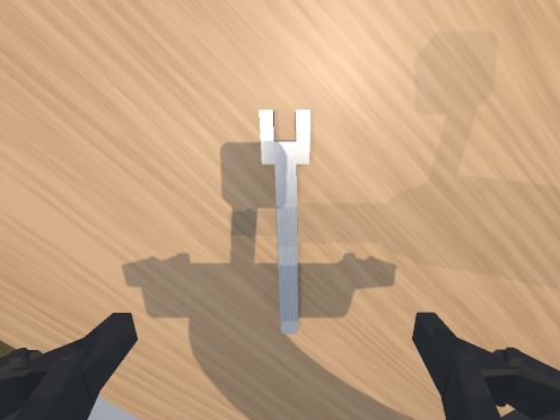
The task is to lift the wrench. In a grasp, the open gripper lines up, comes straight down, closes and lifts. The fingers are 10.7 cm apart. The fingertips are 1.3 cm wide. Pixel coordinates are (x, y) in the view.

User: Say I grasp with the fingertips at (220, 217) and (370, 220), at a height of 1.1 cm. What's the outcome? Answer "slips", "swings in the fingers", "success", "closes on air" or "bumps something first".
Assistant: closes on air
